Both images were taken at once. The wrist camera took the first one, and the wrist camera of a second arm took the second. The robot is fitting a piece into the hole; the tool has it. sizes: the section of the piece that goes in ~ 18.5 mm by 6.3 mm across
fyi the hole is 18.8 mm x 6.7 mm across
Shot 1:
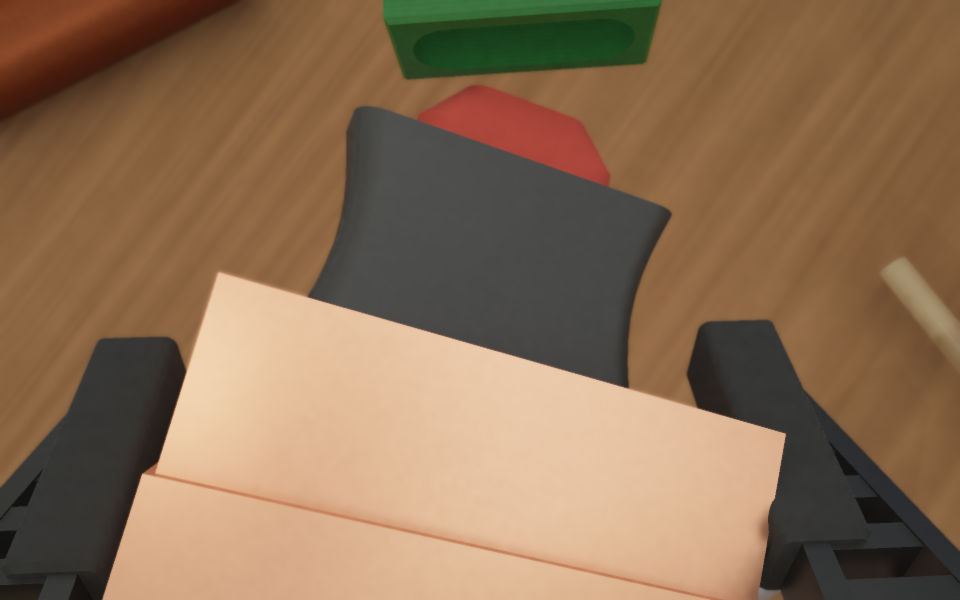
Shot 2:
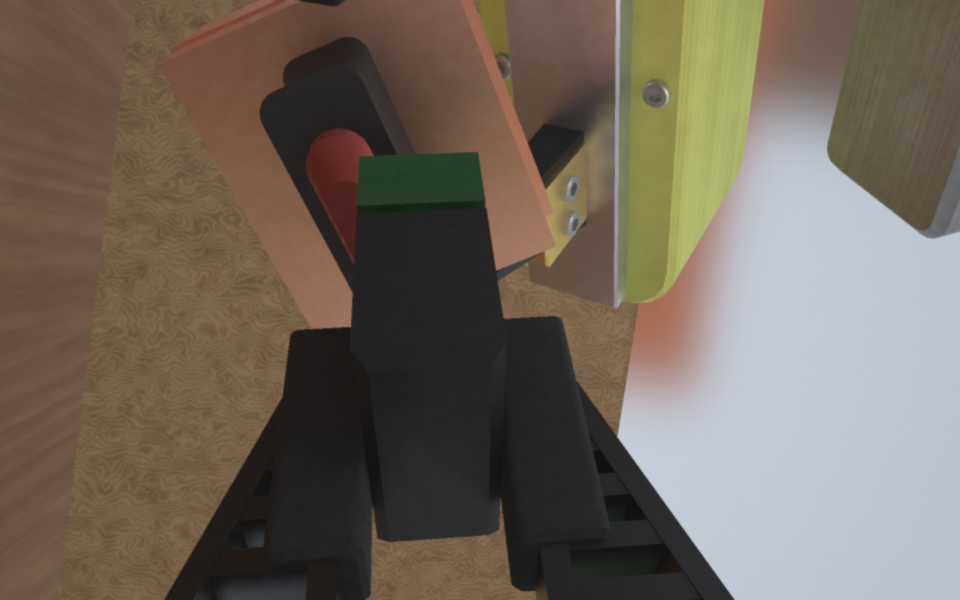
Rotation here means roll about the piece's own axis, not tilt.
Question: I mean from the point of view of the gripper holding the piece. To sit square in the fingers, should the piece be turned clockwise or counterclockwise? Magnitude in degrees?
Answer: Counterclockwise, 14°
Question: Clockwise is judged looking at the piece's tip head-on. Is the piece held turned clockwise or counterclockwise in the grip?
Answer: Counterclockwise
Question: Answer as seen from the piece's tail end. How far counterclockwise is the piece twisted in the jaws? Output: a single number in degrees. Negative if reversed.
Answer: -14
